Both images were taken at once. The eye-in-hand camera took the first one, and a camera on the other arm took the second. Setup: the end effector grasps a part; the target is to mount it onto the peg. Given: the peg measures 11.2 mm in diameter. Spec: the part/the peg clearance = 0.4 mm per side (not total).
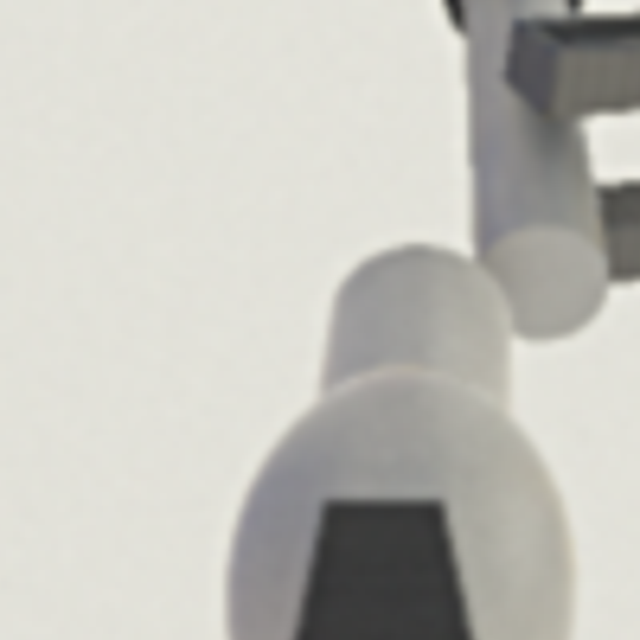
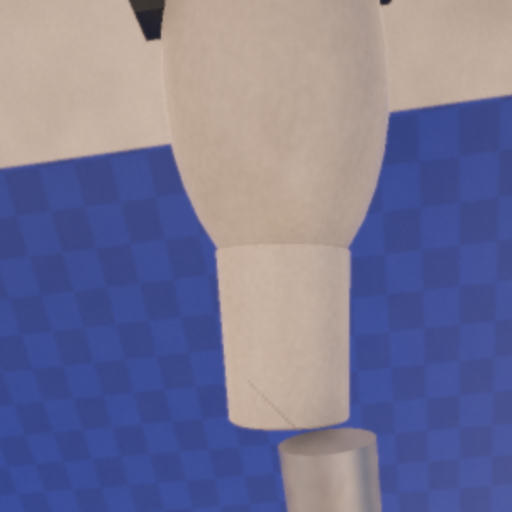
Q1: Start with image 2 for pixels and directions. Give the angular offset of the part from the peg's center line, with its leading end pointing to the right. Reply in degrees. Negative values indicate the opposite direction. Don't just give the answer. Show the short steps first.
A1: Leading end at (289,418)
30 mm back along its center line: (279,136)
If it were straight, that would be at (251,135)
The difference has a component of 27.6 px to the right
At about 9.4 px/mm, that's 27.6 / 9.4 = 2.9 mm
Its rear end leans asin(2.9 / 30) = 6° that way, so its leading end points to the left
Final answer: -6
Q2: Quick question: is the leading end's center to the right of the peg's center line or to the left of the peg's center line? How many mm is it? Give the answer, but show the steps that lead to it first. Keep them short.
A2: Leading end at (289,418), peg at (327,441)
Gap along the axis ≈ 0.9 mm
Pushed straight on, it lands at (290,426)
Its miss has a component of 34.2 px to the left
Scale that way ≈ 8.26 px/mm
Offset = 34.2 / 8.26 = 4.1 mm
Final answer: left, 4.1 mm
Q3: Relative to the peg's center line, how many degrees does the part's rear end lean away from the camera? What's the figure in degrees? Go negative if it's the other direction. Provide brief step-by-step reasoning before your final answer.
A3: Leading end at (289,418)
30 mm back along its center line: (279,136)
If it were straight, that would be at (251,135)
The difference has a component of 2.9 px further from the camera
At about 2.33 px/mm, that's 2.9 / 2.33 = 1.2 mm
Its rear end leans asin(1.2 / 30) = 2° that way, so its leading end points nearer to the camera
Final answer: 2
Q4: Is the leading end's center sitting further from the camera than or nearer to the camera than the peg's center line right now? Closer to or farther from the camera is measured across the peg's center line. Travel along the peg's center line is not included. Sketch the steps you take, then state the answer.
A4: Image 2: leading end at (289,418), peg at (327,441)
Image 1: leading end at (420,326), peg at (541,284)
Let g be the gap along the axis, d the offset away from image 2's camera, and s the offset to the right in image 2
s ≈ -4.1 mm
In image 2 it looks 3.3 mm out along the axis: 0.97 g + 0.25 d + 0.01 s = 3.3
In image 1 it looks -10.2 mm across the axis (right is positive): -0.99 d + 0.17 s = -10.2
Solving: g = 1.0 mm, d = 9.6 mm
Final answer: further
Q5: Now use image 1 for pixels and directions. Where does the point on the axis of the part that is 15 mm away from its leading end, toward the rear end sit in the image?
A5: (413,428)
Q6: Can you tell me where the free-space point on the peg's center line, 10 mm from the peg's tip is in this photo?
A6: (548,359)
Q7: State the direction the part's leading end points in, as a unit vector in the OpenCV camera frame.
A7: [0.05, -0.25, 0.97]
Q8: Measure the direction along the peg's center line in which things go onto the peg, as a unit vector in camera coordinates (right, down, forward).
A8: [0.02, -0.35, 0.94]
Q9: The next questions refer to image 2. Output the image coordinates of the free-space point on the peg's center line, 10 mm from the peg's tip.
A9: (316,348)
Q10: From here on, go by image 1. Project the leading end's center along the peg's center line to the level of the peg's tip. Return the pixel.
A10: (420,319)
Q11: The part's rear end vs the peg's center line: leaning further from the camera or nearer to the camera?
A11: nearer
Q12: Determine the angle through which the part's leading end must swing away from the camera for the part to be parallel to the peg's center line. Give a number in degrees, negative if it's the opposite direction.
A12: -6
